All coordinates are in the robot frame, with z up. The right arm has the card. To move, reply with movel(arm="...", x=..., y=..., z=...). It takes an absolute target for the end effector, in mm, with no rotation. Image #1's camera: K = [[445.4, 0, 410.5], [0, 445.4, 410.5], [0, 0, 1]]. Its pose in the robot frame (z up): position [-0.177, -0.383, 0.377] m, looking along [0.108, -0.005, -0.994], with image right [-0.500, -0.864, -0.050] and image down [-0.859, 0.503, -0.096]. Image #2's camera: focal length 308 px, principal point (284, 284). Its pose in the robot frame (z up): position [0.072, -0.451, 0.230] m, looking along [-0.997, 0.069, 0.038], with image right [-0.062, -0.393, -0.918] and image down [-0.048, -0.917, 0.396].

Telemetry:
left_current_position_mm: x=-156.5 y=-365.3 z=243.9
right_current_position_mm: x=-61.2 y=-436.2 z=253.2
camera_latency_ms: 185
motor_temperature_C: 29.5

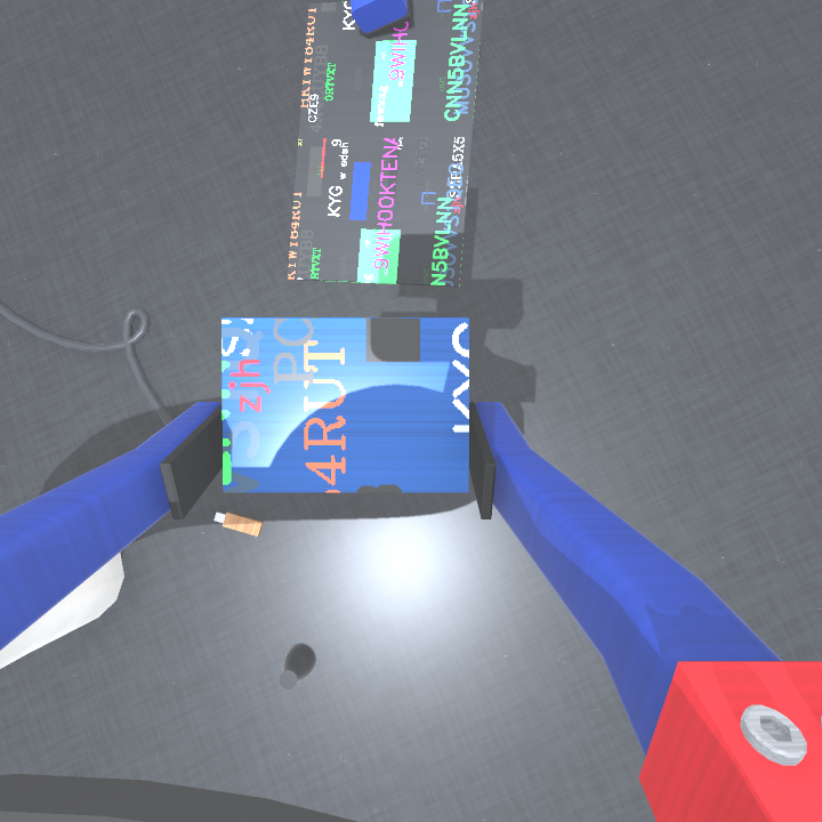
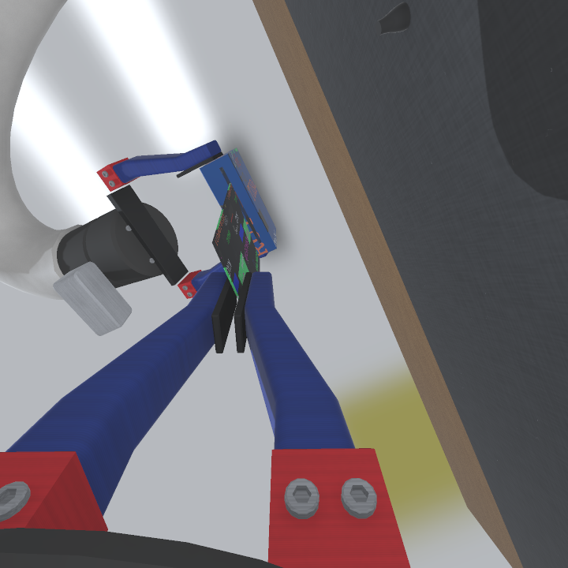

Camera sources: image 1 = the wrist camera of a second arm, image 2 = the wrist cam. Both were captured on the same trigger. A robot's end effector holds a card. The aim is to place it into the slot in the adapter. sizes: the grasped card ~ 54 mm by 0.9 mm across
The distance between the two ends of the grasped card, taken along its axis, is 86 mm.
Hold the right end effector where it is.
movel(arm="right", x=-61.2, y=-436.2, z=253.2)
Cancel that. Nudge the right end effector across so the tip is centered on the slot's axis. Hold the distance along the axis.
movel(arm="right", x=-57.1, y=-429.2, z=253.4)
